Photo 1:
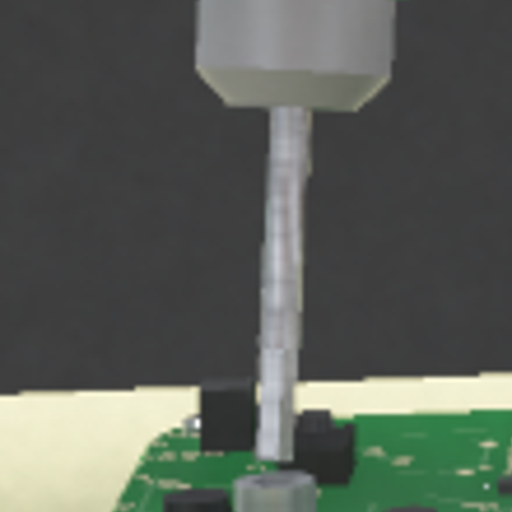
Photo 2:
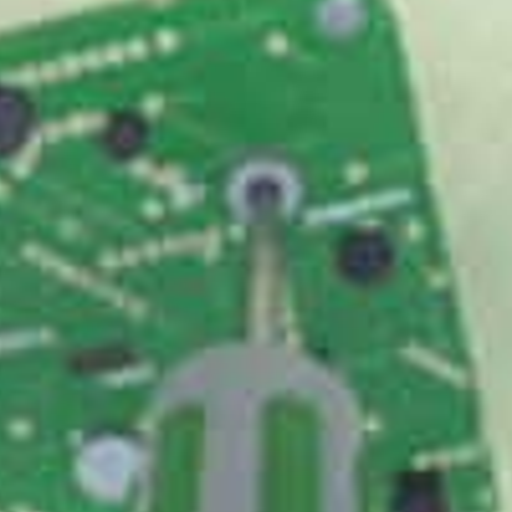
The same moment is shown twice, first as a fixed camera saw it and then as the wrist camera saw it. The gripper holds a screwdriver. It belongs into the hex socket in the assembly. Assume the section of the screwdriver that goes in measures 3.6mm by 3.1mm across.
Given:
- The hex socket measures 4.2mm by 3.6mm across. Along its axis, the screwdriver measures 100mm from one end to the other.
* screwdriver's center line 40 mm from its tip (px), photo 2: [251, 473]
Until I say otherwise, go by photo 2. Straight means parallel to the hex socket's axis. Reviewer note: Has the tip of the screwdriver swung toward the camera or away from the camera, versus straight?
The tip has swung 12° toward the camera.
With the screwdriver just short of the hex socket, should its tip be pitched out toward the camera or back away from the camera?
Back away from the camera
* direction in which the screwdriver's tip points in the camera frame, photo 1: [-0.05, 1.00, -0.02]
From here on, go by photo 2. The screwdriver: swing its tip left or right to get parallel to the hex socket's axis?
left
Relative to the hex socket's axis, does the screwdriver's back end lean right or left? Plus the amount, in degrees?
left, 3°
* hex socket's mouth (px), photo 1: [274, 480]
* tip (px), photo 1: [273, 461]
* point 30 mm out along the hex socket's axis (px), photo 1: [253, 145]
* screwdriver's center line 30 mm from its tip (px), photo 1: [290, 122]
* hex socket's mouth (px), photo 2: [263, 194]
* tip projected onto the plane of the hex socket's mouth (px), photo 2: [266, 199]
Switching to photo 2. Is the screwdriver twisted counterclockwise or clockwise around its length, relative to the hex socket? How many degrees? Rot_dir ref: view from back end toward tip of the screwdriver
Hard to tell from this view: somewhere between 26° clockwise and 10° counterclockwise. A closer look or another angle would help.
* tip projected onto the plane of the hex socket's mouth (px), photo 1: [274, 479]
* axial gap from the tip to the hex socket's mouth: 1.6 mm
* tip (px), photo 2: [266, 205]
